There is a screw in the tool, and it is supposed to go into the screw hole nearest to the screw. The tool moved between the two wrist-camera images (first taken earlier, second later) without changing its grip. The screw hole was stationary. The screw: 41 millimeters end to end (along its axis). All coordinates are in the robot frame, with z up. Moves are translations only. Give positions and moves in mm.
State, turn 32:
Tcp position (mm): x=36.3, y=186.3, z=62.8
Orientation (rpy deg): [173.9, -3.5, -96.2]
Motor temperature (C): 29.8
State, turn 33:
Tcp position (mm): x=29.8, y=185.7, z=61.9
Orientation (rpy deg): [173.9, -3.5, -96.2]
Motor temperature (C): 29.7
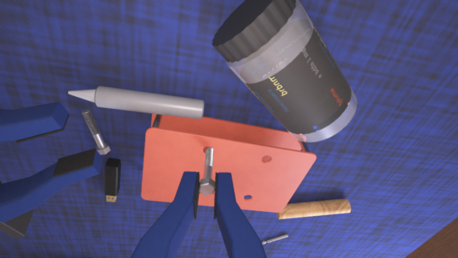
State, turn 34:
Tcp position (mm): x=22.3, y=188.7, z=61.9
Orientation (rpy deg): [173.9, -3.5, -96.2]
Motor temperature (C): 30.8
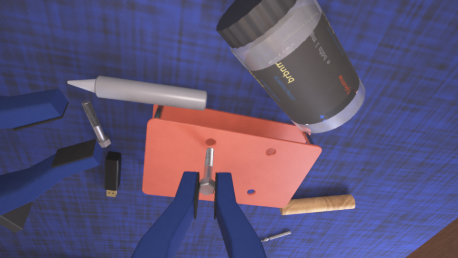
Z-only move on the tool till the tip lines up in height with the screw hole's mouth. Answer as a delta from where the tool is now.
x=0.0, y=0.0, z=-2.3
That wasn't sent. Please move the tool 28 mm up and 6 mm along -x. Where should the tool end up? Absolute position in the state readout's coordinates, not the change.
x=16.3, y=188.7, z=89.9
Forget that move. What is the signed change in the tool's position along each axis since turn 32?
x=-14.0, y=2.4, z=-0.9
